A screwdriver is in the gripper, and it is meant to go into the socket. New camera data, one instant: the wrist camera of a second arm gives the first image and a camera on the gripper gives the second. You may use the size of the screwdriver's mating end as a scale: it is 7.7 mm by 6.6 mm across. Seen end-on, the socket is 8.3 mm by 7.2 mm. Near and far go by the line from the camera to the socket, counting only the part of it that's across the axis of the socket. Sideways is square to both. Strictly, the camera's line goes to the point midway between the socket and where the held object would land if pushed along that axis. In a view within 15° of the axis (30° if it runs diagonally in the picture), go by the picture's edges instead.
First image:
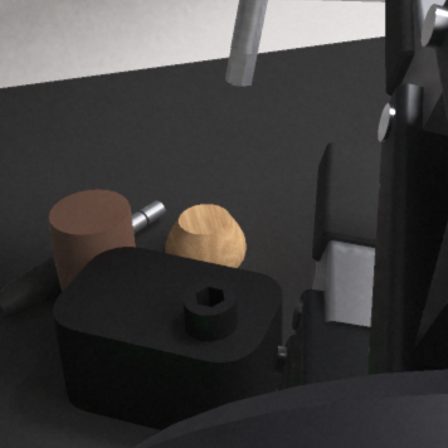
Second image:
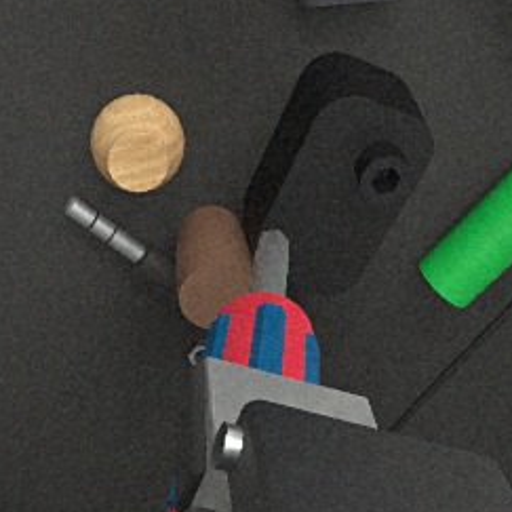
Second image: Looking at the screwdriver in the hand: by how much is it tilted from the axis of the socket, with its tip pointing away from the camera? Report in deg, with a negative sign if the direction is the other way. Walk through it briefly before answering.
Tip at [273, 244]
50 mm back along its center line: [262, 332]
If it were straight, that would be at [300, 376]
The difference has a component of 48.4 px nearer to the camera
At about 4.13 px/mm, that's 48.4 / 4.13 = 11.7 mm
Its tail end leans asin(11.7 / 50) = 14° that way, so its tip points further from the camera
Final answer: 14
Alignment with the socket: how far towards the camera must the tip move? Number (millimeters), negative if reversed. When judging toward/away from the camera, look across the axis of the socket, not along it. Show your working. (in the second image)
The second image: tip at [273, 244], socket at [385, 180]
The first image: tip at [237, 83], socket at [210, 296]
Let g be the gap along the axis, d the offset away from the second image's camera, and s the offset to the right in the second image
s ≈ -31.1 mm
In the second image it looks 1.6 mm out along the axis: 0.5 g + 0.86 d + 0.1 s = 1.6
In the first image it looks 57.9 mm out along the axis: 0.75 g - 0.2 d - 0.63 s = 57.9
Solving: g = 45.5 mm, d = -21.0 mm
Final answer: -21.0
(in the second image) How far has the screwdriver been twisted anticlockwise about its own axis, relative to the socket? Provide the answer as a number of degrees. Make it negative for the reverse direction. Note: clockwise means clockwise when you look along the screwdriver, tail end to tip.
4
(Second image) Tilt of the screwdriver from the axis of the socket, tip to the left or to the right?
Right
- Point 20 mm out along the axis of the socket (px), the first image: [207, 237]
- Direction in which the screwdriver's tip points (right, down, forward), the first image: [-0.23, 0.93, 0.29]
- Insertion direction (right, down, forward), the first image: [-0.07, 0.88, 0.48]
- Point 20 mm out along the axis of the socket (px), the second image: [400, 217]
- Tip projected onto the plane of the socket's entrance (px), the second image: [255, 156]
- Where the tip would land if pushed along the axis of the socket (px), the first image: [240, 214]
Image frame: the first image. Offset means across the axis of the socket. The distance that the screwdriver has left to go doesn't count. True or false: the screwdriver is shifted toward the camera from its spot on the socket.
False
